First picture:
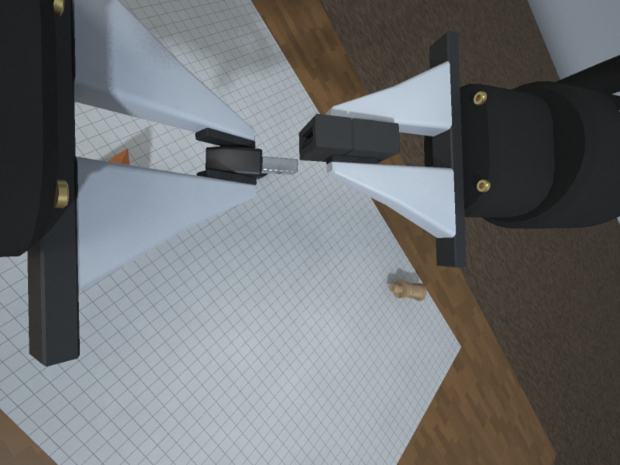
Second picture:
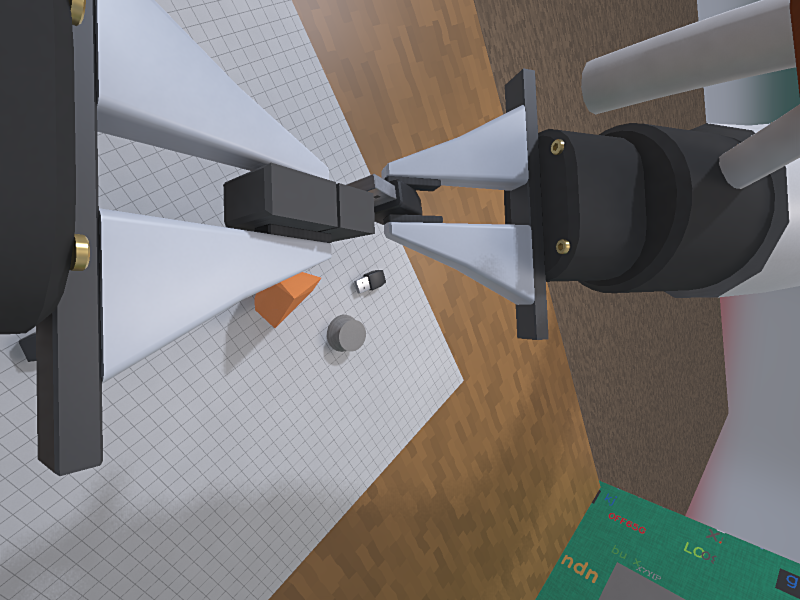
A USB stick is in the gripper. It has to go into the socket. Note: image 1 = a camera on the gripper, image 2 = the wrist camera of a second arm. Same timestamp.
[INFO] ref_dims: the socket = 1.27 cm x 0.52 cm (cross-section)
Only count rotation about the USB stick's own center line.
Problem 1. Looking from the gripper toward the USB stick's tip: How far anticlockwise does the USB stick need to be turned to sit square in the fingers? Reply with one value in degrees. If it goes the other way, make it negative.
+7
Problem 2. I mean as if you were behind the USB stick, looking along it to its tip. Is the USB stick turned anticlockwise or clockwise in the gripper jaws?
clockwise
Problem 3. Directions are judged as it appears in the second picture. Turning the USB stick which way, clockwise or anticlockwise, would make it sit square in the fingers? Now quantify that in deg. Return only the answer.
clockwise, 7°
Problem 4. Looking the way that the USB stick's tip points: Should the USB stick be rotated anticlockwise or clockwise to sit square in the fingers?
anticlockwise
